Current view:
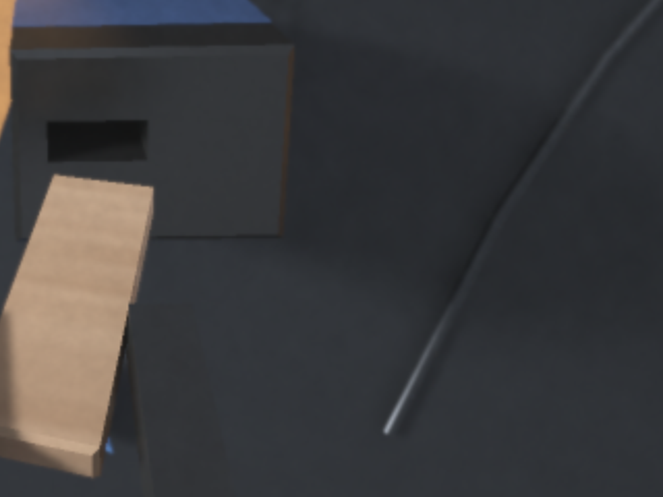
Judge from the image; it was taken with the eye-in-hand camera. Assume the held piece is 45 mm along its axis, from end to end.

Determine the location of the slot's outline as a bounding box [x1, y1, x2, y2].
[46, 119, 148, 162]
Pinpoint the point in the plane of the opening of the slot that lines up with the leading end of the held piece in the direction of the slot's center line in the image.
[95, 136]
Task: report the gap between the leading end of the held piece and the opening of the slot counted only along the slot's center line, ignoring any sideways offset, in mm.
22.3 mm
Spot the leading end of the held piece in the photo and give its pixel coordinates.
[104, 191]
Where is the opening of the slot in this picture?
[97, 141]
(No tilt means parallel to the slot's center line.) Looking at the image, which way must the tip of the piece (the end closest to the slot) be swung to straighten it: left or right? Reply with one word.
left
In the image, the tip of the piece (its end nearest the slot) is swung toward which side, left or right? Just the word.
right
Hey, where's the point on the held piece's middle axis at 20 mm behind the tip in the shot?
[76, 285]
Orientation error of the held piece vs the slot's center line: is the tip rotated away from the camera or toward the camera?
toward
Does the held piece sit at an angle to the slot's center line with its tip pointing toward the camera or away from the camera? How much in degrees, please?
toward, 12°
